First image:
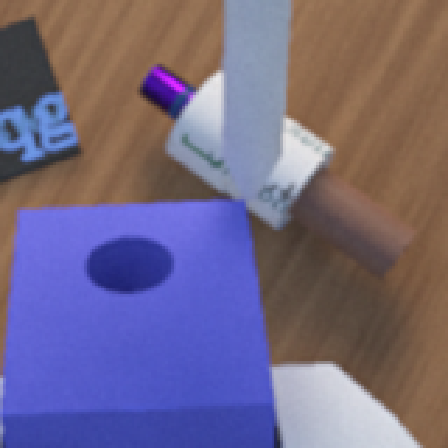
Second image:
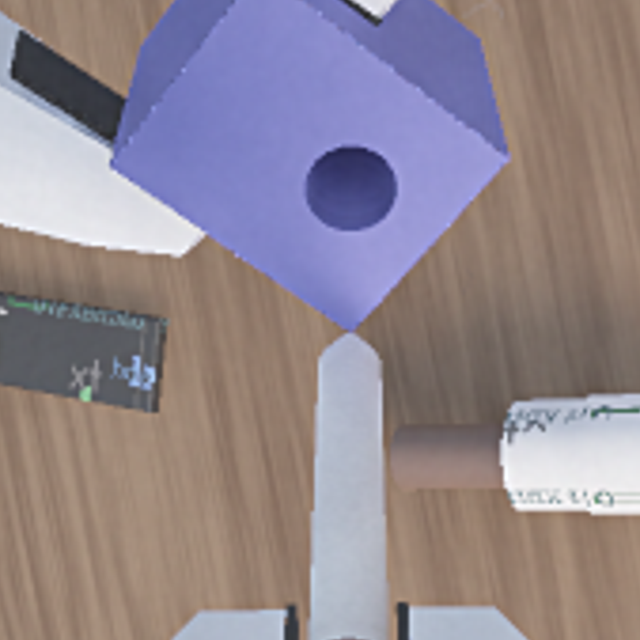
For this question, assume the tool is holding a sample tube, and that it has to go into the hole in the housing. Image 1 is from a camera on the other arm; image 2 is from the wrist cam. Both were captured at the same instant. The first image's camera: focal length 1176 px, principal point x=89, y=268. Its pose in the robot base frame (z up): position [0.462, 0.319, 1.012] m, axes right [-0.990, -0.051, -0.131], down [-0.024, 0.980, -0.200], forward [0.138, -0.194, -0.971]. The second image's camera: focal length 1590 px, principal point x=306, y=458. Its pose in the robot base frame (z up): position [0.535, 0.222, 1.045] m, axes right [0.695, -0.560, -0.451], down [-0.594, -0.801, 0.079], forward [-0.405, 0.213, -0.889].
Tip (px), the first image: x=249, y=196
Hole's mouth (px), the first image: x=129, y=264
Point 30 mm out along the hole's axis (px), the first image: x=116, y=60
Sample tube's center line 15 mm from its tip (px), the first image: x=253, y=103
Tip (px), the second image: x=349, y=339
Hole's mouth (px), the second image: x=350, y=189
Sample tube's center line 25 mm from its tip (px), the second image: x=349, y=444
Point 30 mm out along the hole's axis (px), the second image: x=355, y=304
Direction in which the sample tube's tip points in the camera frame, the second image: [0.02, -0.56, 0.83]
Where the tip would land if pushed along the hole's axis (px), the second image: x=349, y=338
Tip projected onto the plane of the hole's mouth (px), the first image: x=249, y=197
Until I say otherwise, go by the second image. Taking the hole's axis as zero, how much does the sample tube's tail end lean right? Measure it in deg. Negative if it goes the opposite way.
-1
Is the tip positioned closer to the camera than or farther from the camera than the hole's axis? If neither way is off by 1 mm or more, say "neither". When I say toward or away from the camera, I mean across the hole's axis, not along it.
Farther
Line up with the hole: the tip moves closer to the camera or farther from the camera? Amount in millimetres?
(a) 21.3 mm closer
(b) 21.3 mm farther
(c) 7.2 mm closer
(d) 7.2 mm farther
a
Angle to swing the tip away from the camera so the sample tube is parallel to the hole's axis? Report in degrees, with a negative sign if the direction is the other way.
0
